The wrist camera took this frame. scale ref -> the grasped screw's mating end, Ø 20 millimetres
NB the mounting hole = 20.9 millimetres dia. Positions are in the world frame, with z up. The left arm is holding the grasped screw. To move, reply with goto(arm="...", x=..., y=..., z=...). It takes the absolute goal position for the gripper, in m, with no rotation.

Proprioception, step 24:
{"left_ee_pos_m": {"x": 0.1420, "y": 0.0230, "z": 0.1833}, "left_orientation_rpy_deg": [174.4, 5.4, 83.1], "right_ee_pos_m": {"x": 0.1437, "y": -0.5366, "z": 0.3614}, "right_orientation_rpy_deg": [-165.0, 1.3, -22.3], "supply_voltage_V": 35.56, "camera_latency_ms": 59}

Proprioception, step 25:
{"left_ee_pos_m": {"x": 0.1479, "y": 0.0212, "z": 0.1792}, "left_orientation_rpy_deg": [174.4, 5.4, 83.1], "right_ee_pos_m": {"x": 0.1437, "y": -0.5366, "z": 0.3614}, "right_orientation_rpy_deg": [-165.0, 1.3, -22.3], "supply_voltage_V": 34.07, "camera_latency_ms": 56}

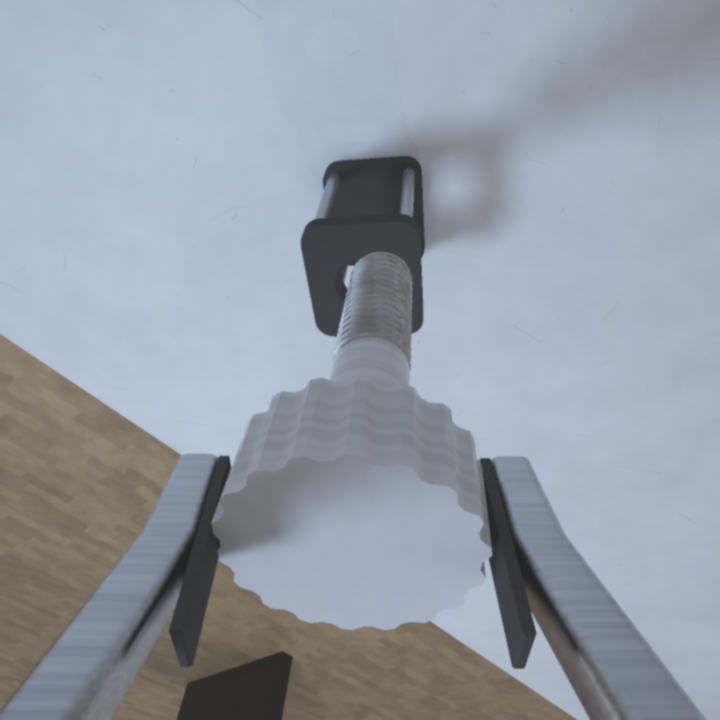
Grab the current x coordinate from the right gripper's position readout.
0.1437
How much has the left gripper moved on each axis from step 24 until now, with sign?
{"x": 0.0059, "y": -0.0018, "z": -0.0041}
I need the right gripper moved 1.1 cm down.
goto(arm="right", x=0.1437, y=-0.5366, z=0.3504)
